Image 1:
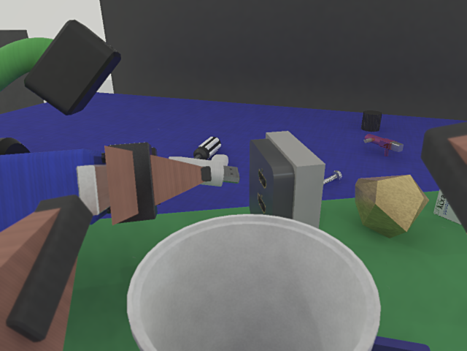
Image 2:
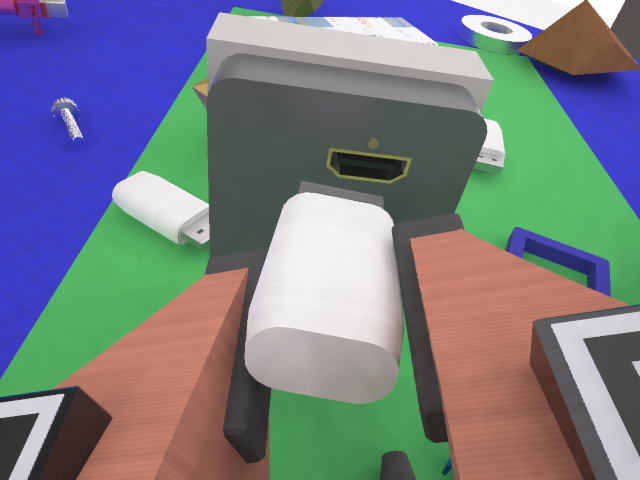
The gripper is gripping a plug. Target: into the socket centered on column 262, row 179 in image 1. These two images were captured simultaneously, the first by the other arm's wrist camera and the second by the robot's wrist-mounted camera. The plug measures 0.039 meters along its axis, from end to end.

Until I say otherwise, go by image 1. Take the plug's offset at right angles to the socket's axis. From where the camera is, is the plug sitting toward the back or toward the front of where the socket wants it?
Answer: back
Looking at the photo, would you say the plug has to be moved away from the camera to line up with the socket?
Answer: No
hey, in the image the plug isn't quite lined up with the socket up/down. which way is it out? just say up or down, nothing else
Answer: up
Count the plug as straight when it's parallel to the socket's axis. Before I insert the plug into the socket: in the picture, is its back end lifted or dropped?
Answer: Lifted
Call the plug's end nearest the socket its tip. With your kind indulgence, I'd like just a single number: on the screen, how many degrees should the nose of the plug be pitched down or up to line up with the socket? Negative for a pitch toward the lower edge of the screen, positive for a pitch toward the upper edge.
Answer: +12°
